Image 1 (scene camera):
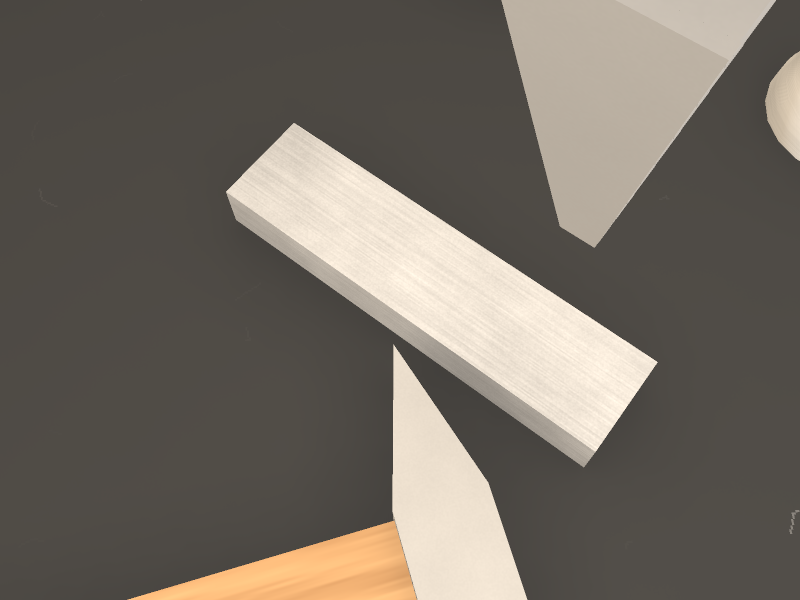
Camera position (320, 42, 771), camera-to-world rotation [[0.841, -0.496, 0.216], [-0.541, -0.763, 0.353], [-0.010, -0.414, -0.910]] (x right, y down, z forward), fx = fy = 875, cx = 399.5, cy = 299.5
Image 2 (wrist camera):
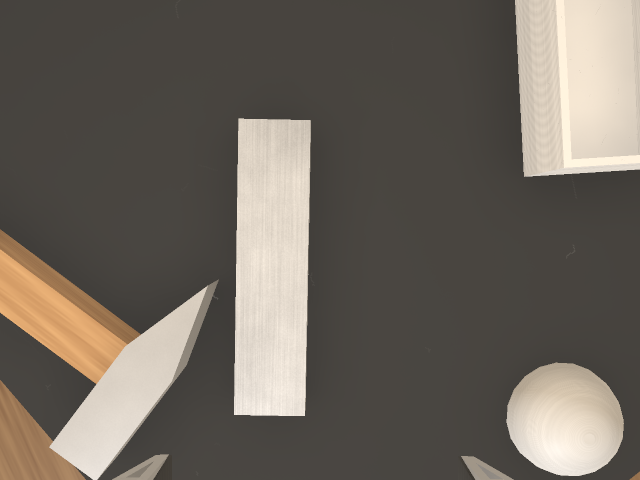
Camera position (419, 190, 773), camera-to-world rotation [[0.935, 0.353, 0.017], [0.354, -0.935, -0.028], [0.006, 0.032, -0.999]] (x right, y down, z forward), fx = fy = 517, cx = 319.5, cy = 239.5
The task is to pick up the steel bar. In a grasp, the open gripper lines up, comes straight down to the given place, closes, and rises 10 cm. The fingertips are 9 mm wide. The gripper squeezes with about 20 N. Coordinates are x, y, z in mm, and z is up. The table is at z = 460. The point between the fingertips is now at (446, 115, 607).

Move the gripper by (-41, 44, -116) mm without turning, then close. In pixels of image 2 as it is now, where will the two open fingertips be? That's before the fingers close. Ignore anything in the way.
(189, 266) and (360, 267)

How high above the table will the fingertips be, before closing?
31 mm

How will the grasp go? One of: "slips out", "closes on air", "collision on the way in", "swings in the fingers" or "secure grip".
closes on air

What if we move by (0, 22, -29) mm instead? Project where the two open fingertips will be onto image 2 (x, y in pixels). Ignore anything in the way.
(213, 378) and (457, 380)

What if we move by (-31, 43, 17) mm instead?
(106, 322) and (426, 324)
